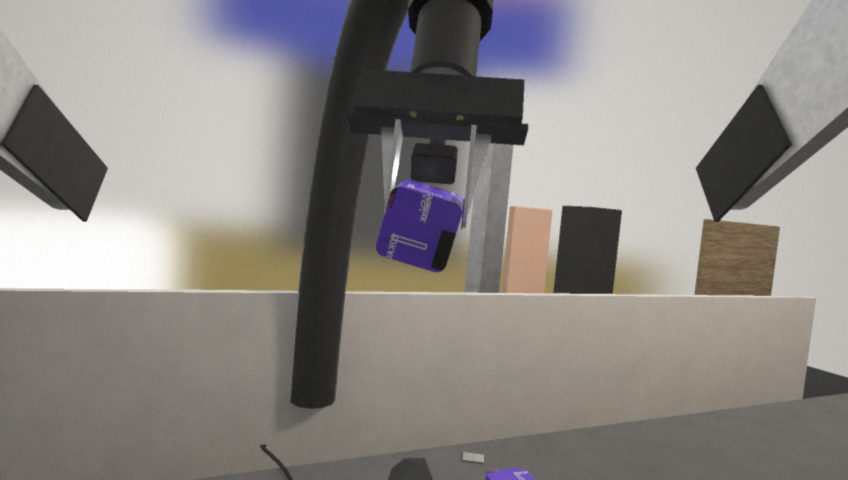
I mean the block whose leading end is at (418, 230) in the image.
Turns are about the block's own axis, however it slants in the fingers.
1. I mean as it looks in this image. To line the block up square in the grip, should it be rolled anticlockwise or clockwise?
Anticlockwise
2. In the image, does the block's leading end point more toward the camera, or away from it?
Toward
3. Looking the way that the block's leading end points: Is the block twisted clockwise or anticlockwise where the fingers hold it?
Anticlockwise
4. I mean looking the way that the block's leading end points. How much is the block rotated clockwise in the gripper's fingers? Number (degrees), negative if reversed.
-12
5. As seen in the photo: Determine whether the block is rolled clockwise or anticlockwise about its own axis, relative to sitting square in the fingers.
Clockwise
